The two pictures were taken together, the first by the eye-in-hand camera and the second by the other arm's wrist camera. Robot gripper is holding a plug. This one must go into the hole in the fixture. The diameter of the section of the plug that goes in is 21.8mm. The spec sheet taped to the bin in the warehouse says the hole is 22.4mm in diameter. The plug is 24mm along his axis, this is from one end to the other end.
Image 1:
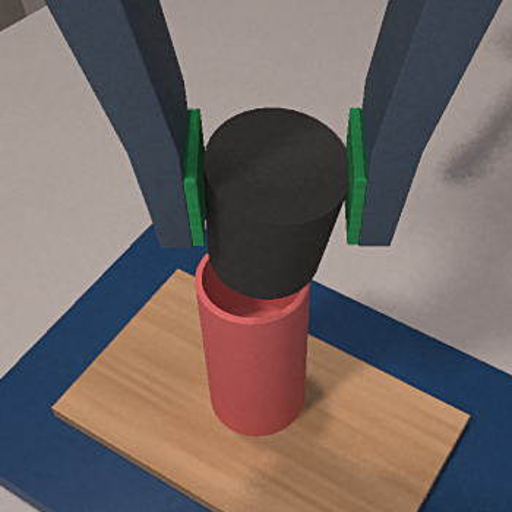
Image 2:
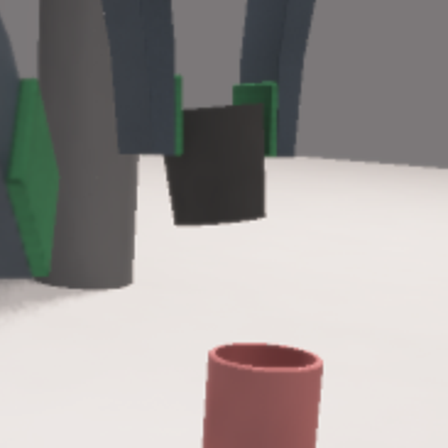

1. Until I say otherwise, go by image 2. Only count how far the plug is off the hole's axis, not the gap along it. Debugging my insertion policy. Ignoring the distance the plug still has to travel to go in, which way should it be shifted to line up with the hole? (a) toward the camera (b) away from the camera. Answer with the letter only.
a
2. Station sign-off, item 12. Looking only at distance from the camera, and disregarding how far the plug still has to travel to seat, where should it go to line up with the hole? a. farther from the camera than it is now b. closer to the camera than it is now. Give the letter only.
b
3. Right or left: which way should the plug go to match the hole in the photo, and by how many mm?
Right, 12.1 mm
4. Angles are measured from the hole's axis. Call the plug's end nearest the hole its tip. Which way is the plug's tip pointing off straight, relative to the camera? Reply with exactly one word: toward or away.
toward
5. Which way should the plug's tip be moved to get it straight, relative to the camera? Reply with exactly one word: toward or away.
away
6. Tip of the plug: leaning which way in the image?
Right
